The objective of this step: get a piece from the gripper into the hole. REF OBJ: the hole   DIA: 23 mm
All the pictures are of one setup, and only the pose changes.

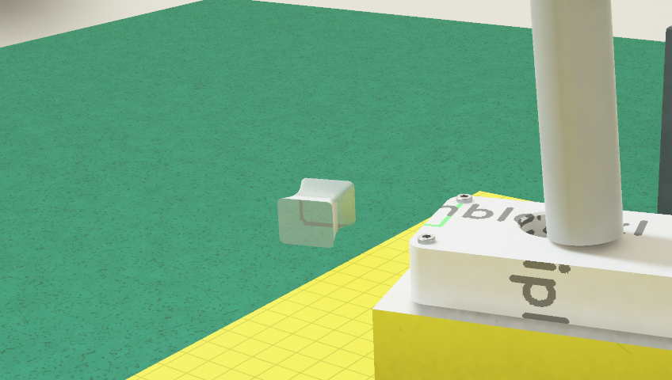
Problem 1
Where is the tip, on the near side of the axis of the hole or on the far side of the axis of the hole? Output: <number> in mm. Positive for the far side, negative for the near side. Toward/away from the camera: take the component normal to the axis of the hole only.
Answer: -12.2
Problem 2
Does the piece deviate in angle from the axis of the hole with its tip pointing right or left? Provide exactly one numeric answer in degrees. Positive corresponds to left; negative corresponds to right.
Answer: -5
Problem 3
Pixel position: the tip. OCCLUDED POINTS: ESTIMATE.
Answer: (585, 233)
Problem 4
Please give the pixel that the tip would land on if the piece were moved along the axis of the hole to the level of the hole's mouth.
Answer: (584, 239)
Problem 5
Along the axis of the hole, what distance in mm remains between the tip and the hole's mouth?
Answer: 1.9 mm

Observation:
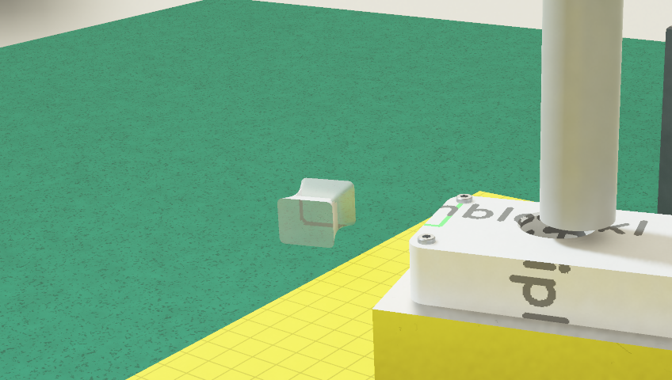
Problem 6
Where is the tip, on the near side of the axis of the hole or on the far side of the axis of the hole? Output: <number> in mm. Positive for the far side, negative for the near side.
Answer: -8.6
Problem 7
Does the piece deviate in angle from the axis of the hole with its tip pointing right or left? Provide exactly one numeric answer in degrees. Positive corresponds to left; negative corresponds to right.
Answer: 0
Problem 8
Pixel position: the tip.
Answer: (577, 217)
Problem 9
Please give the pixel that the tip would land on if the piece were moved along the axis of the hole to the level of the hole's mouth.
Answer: (576, 234)
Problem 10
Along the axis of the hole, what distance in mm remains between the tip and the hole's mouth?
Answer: 5.5 mm

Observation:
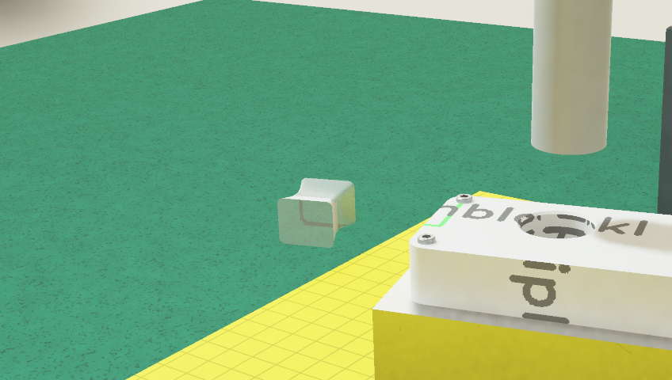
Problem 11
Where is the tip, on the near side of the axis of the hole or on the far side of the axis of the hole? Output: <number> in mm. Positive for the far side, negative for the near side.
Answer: 2.1
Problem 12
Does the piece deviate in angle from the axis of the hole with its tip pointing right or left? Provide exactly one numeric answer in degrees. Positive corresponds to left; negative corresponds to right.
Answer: 1
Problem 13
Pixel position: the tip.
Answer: (568, 143)
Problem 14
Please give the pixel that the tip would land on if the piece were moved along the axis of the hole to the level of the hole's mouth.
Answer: (566, 222)
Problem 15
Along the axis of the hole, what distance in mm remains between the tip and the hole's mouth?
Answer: 25.7 mm

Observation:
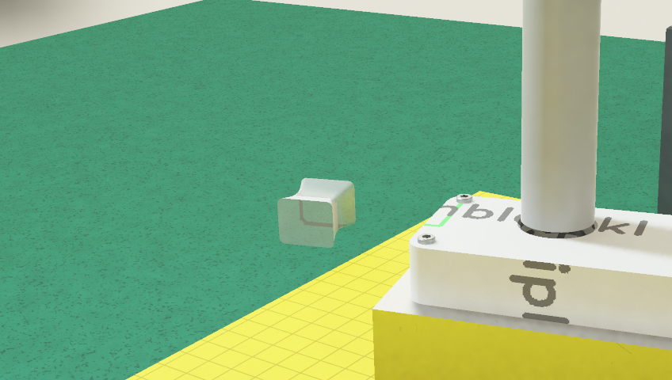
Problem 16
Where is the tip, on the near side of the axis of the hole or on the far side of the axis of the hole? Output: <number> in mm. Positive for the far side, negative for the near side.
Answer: 0.0
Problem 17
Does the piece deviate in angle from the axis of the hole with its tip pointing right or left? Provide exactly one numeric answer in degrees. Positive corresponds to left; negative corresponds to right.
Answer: 0
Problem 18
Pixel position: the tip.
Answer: (557, 219)
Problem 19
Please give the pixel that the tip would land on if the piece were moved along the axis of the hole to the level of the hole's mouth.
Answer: (557, 224)
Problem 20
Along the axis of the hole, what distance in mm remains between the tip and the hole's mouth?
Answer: 1.6 mm

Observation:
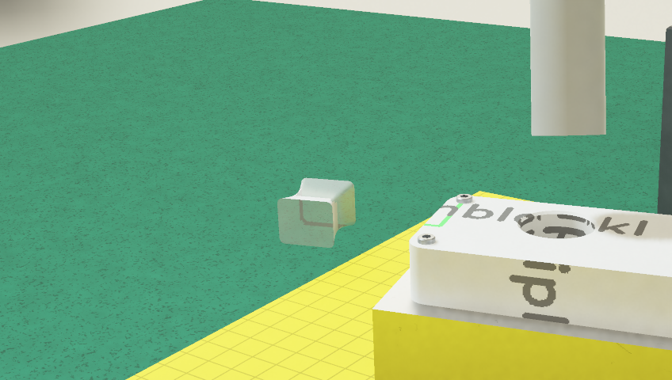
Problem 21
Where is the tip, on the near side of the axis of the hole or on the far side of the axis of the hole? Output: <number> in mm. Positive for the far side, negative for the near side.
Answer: 7.8
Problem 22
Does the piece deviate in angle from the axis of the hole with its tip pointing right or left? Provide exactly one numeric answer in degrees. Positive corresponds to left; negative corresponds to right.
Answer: -2
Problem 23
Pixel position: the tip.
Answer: (568, 135)
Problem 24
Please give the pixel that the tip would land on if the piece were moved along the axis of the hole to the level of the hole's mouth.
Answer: (566, 215)
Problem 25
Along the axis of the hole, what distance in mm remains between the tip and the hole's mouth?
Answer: 26.7 mm

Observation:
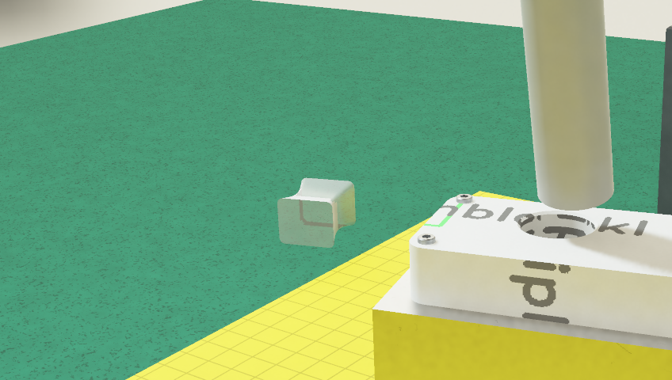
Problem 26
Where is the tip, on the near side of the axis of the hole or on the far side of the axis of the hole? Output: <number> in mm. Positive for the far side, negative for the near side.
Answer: -6.7
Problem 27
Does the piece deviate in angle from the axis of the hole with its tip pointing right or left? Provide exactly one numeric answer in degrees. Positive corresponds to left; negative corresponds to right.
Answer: -5
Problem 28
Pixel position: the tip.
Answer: (575, 191)
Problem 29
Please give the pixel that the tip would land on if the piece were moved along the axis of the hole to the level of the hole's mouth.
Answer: (574, 232)
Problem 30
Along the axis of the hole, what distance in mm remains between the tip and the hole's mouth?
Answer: 13.3 mm

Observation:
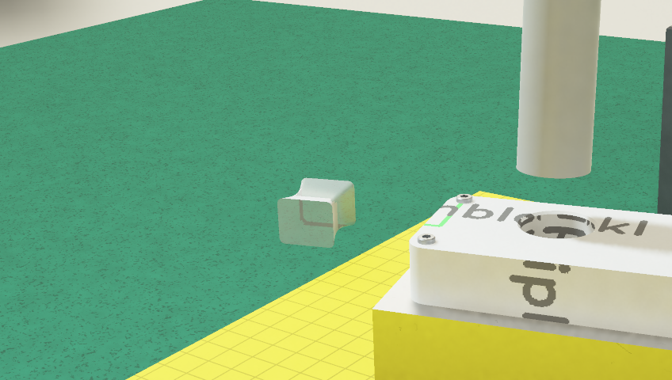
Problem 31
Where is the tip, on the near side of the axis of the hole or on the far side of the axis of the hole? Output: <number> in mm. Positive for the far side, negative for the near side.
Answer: 1.1
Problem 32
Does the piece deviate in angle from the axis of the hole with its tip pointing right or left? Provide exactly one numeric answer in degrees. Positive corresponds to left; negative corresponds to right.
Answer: 2
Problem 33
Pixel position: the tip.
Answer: (553, 168)
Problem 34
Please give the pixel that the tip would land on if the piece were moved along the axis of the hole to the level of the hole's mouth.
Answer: (552, 222)
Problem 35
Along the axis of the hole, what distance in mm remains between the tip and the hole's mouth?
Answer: 17.8 mm

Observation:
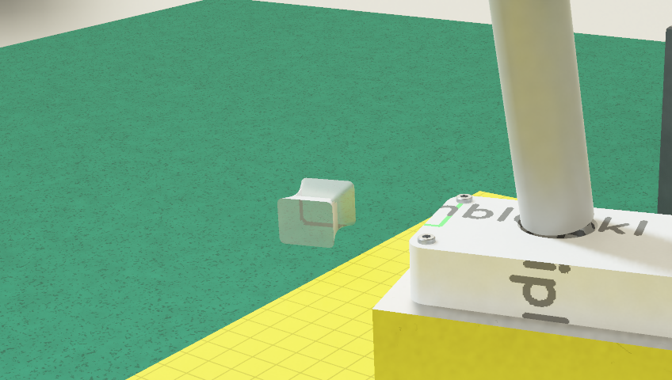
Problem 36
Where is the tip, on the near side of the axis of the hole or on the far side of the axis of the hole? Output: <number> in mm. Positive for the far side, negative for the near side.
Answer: 0.0
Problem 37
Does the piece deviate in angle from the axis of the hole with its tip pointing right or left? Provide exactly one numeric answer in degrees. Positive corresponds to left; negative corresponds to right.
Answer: -7
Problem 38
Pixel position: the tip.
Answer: (557, 216)
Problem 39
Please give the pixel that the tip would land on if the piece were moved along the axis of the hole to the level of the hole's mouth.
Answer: (557, 224)
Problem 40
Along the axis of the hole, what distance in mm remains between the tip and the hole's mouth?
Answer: 2.4 mm
